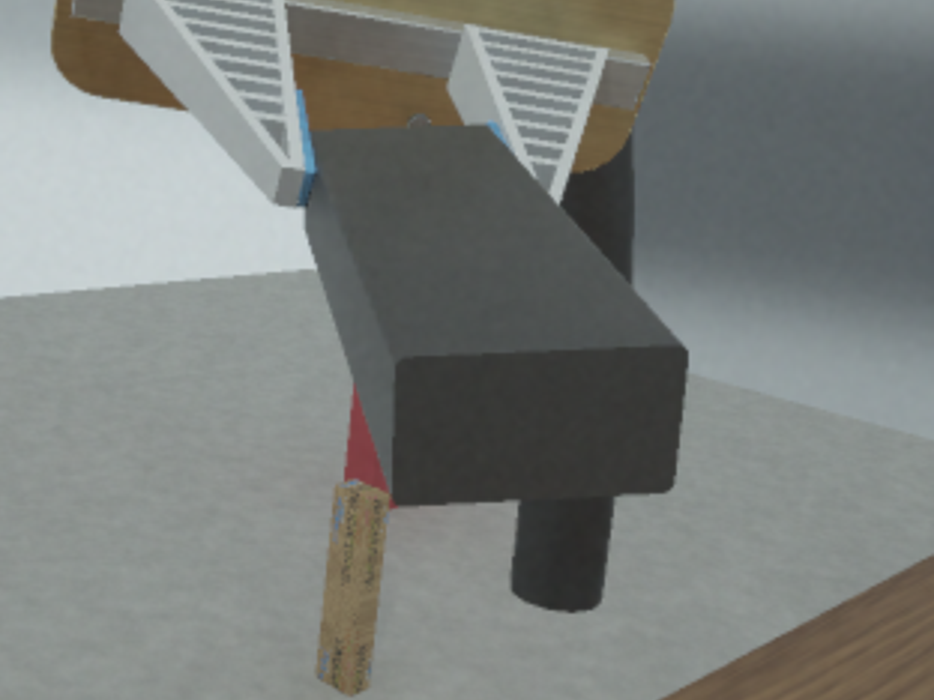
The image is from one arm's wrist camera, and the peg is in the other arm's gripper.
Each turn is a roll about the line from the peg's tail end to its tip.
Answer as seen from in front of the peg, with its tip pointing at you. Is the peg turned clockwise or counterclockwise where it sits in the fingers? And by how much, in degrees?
11° counterclockwise
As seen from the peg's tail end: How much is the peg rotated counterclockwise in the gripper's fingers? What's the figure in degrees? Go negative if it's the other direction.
-11
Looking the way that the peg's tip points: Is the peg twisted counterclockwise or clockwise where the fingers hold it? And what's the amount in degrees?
11° clockwise
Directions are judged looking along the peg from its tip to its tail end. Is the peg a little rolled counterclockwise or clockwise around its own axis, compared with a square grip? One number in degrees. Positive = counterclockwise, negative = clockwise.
+11
